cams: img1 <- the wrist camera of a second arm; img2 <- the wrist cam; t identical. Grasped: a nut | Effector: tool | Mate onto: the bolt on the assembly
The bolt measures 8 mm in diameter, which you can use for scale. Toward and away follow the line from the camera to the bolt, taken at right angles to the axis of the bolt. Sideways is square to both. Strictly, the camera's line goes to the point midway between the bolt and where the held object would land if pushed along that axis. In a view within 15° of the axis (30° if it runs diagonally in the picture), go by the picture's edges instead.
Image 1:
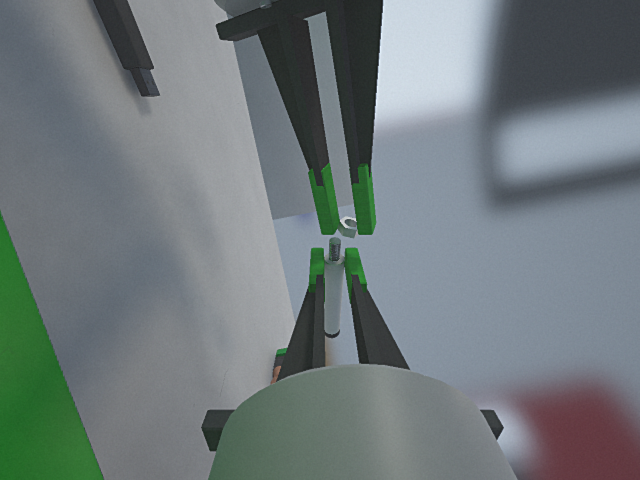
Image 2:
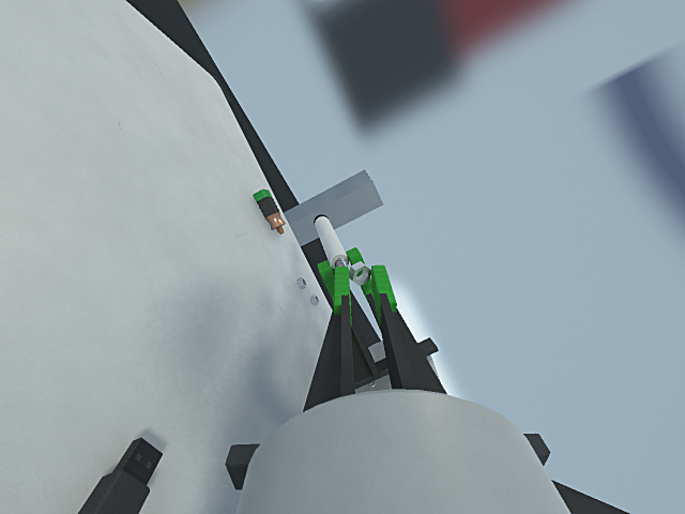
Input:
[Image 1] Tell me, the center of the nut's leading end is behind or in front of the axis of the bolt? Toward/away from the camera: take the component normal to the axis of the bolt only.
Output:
behind
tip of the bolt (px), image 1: (335, 240)
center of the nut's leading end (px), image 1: (348, 231)
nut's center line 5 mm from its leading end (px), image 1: (350, 225)
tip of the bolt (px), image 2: (344, 273)
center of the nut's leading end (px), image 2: (357, 271)
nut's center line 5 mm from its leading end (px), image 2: (361, 274)
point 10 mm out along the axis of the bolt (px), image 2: (348, 281)
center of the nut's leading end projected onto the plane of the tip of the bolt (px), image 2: (355, 266)
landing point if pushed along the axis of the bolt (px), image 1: (347, 239)

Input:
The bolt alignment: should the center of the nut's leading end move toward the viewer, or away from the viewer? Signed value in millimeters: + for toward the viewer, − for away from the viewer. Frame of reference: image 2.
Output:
-1
